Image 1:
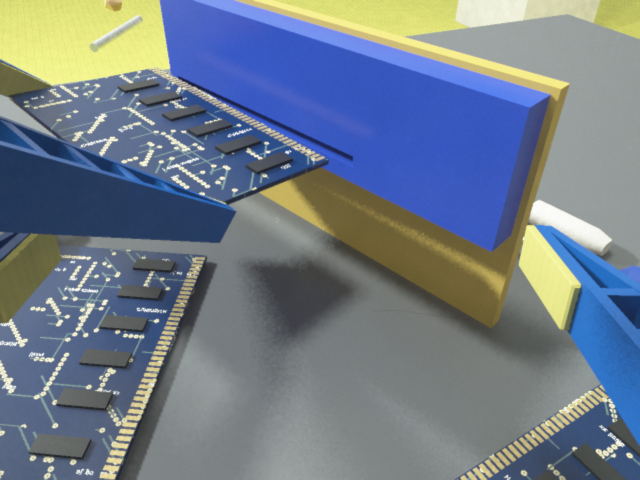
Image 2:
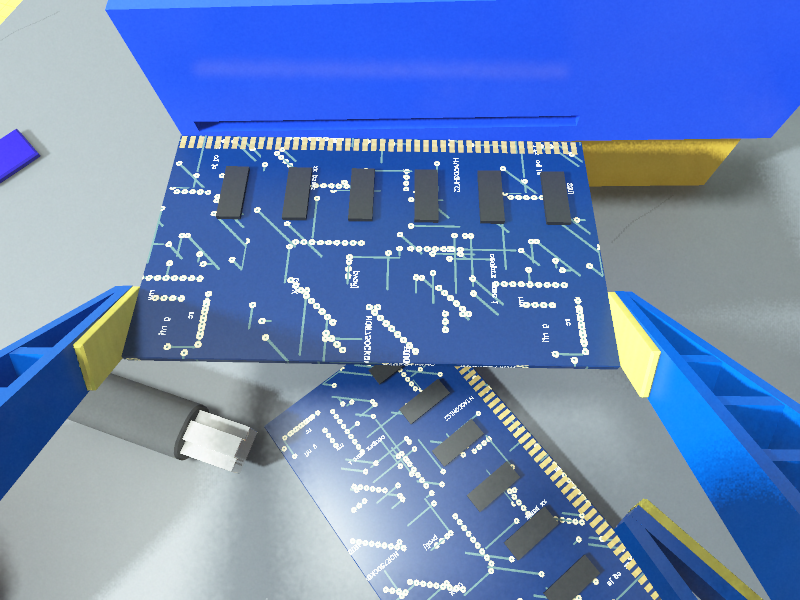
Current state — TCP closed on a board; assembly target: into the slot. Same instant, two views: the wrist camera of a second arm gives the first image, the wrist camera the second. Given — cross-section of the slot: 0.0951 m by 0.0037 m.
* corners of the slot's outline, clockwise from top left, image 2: [195, 121], [578, 115], [574, 126], [200, 131]
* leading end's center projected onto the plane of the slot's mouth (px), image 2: [381, 109]
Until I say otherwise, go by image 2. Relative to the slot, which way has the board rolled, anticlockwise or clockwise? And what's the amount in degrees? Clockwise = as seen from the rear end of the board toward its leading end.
2 deg clockwise
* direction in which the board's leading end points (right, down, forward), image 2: [0.02, -0.89, 0.46]
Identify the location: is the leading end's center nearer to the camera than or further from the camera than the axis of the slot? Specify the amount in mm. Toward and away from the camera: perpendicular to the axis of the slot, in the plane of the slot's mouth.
5.1 mm nearer
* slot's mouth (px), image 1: [253, 115]
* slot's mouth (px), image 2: [384, 123]
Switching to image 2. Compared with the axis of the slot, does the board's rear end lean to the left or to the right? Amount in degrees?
0 deg
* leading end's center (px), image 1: [231, 109]
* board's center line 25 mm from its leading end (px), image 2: [376, 229]
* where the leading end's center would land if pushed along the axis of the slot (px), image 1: [252, 101]
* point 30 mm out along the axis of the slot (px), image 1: [183, 142]
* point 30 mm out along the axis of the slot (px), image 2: [381, 229]
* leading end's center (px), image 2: [380, 140]
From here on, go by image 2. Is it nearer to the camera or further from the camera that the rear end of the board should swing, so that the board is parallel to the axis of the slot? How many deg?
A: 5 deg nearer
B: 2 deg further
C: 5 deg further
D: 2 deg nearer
C
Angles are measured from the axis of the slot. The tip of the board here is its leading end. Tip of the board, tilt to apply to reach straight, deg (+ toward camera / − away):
5°
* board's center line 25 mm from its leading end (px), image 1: [169, 126]
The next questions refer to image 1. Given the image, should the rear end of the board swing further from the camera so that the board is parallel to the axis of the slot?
yes
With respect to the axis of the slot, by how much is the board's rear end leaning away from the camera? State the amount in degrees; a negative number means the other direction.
-2
